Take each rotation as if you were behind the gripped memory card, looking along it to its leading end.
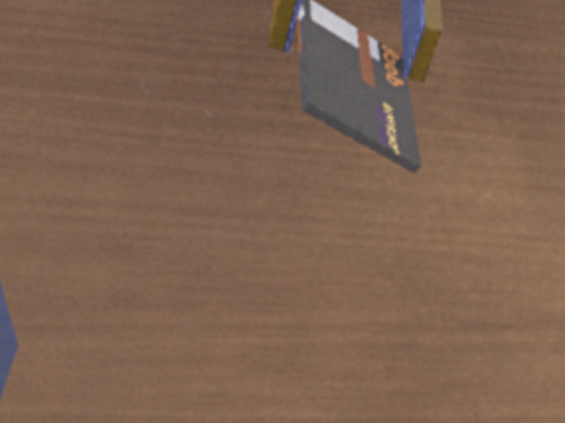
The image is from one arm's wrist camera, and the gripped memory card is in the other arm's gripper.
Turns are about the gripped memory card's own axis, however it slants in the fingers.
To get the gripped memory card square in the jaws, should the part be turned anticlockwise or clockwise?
Clockwise
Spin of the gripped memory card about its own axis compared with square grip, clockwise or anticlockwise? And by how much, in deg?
Anticlockwise, 23.5 degrees
